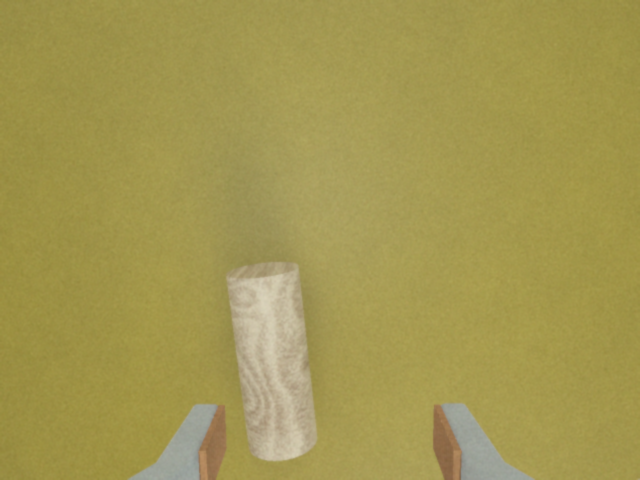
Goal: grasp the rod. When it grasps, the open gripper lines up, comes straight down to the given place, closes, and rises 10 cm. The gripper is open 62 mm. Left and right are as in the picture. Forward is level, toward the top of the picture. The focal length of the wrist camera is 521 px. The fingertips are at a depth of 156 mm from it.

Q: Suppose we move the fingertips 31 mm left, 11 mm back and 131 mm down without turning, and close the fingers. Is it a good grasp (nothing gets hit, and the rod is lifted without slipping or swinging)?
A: Yes

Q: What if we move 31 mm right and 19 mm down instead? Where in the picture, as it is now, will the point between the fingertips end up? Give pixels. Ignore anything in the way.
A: (421, 397)

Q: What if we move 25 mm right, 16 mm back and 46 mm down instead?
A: (393, 404)

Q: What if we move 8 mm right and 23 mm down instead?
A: (353, 392)

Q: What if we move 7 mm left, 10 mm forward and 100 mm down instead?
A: (313, 303)

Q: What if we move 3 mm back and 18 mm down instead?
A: (329, 406)

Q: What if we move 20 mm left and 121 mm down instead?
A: (290, 309)
